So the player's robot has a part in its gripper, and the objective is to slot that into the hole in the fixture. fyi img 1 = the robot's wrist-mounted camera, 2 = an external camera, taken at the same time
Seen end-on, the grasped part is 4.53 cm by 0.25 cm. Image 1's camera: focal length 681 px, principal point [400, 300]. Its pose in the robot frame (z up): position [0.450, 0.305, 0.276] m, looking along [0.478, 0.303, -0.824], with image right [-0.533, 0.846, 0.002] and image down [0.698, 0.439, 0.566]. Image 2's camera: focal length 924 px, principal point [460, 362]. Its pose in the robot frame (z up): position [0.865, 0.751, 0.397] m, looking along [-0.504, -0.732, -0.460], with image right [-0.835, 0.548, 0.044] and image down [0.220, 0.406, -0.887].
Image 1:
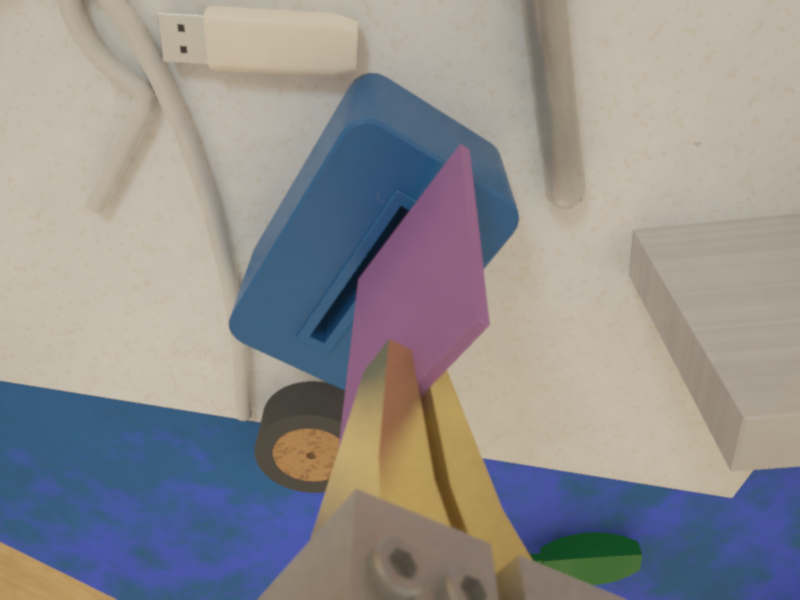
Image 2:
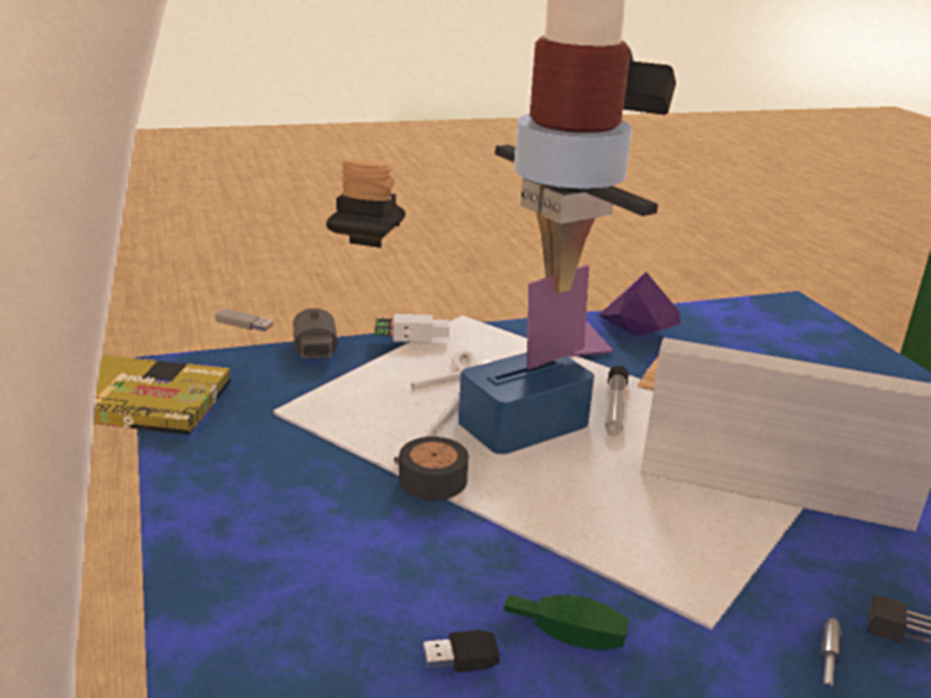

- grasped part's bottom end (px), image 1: [409, 218]
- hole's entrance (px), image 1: [359, 279]
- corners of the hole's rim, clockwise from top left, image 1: [401, 205], [417, 214], [324, 344], [309, 337]
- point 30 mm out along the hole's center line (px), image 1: [353, 352]
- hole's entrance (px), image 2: [526, 369]
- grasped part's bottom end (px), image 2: [555, 358]
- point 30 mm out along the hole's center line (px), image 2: [529, 327]
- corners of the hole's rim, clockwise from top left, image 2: [493, 376], [553, 360], [557, 363], [497, 380]
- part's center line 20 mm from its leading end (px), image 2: [556, 331]
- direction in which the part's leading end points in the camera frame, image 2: [0.01, 0.86, 0.52]
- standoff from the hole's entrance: 3 mm
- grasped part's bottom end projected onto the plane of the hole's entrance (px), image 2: [555, 362]
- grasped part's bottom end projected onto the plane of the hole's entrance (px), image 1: [409, 213]
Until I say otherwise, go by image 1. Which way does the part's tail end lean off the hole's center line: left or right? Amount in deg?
1° left
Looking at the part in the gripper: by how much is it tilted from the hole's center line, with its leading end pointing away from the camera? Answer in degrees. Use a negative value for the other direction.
-5
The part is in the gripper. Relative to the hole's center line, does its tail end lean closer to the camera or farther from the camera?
farther
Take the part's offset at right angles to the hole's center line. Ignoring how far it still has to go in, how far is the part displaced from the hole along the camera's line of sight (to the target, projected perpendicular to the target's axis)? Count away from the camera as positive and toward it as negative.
-20 mm
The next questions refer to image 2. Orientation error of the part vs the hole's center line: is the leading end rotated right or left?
right
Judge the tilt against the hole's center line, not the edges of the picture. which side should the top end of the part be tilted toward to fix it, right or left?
right
